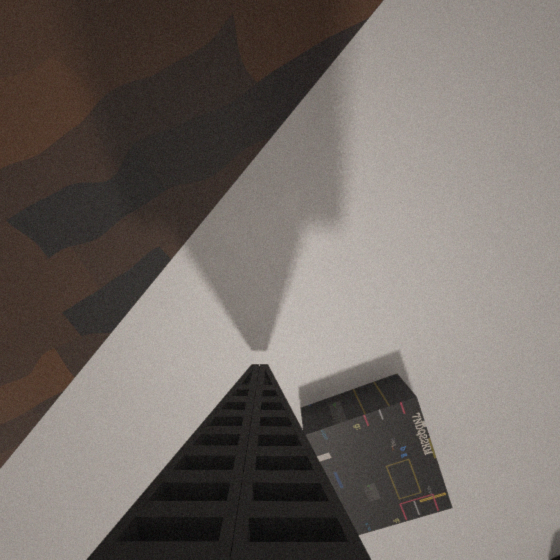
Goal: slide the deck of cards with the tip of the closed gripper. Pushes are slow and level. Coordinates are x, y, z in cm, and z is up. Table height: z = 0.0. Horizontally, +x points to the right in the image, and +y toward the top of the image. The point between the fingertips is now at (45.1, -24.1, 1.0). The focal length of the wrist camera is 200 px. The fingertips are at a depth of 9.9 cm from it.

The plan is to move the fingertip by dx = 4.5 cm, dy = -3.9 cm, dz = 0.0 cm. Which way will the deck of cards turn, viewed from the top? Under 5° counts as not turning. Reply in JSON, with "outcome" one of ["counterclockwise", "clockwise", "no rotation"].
{"outcome": "no rotation"}

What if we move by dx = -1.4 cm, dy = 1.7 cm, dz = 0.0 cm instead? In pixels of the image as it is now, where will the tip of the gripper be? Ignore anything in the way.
(229, 341)

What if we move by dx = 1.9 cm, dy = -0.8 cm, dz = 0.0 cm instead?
(298, 384)
